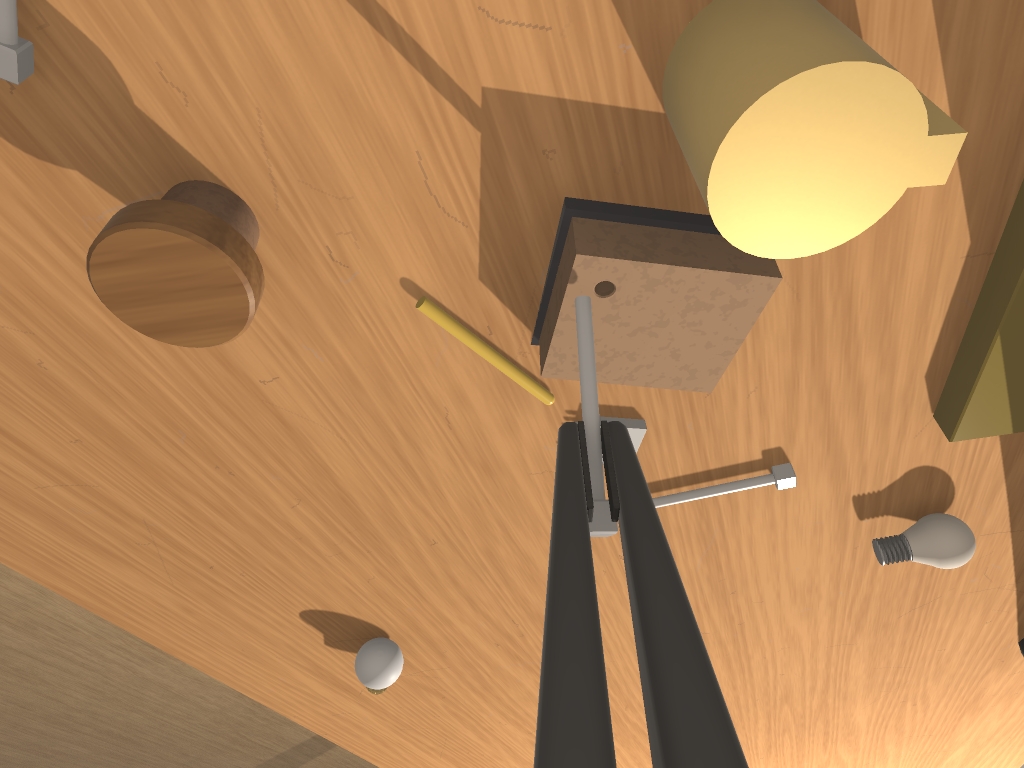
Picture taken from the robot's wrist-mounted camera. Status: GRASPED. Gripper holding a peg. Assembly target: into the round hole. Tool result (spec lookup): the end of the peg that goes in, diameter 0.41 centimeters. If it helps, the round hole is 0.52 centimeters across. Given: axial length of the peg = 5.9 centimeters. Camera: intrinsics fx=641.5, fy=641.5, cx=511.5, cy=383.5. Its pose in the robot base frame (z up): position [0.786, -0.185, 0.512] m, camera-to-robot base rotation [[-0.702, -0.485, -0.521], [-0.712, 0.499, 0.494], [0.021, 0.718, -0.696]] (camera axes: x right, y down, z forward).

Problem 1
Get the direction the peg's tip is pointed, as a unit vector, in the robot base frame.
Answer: [0.30, -0.29, -0.91]
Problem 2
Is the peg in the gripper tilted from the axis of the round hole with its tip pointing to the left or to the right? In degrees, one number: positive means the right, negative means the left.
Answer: +3
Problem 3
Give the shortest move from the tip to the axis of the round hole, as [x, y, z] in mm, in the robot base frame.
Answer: [-4.1, -4.3, 0.1]
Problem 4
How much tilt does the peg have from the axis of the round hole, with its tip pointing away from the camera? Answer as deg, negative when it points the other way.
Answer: -20
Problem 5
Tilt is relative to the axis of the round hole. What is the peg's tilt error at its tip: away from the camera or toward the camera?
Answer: The tip is off by 20° toward the camera.
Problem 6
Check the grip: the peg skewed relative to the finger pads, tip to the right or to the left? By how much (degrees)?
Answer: 1 degree left
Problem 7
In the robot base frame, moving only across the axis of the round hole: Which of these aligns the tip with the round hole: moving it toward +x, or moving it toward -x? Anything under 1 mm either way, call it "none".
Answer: -x
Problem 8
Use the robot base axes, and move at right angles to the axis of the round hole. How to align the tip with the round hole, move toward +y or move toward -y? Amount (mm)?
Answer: 4 mm -y
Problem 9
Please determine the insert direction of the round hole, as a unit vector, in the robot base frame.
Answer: [0.05, -0.06, -1.00]
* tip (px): (582,299)
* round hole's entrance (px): (604,289)
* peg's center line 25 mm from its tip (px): (589,391)
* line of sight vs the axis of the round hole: 43 degrees
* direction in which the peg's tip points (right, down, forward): [-0.03, -0.94, 0.33]
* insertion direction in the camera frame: [-0.01, -0.77, 0.64]
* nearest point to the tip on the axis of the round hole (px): (606,298)
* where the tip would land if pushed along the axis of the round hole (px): (581,290)
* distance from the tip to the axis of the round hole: 6 mm
